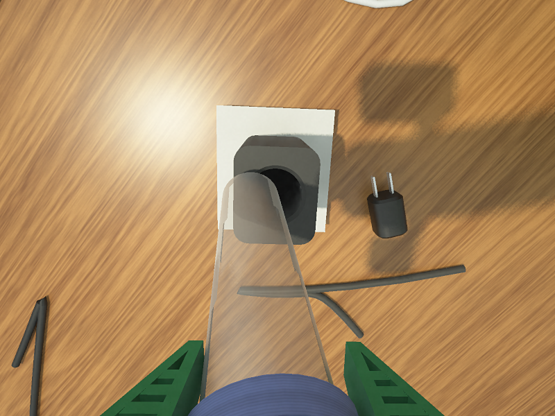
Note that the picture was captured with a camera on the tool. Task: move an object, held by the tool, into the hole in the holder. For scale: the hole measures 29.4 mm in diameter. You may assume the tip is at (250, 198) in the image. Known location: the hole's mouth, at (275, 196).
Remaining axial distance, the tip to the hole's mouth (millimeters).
Unclear from nearly end-on: about 0 to 7 mm. A look from the side would help.
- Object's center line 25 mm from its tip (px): (252, 219)
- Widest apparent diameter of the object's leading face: 50 px
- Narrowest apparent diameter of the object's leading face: 46 px
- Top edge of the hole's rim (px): (275, 169)
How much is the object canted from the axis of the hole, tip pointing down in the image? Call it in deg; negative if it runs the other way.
-8
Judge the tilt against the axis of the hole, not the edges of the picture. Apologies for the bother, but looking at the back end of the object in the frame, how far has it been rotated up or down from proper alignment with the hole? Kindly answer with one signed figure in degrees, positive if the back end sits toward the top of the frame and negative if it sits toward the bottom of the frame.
-8°
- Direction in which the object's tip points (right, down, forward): [-0.11, -0.41, 0.90]
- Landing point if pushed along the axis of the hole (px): (251, 195)
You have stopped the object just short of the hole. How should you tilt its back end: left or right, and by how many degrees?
Left, 5°
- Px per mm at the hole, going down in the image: 1.8
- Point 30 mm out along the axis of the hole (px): (276, 212)
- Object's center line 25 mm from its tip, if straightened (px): (247, 212)
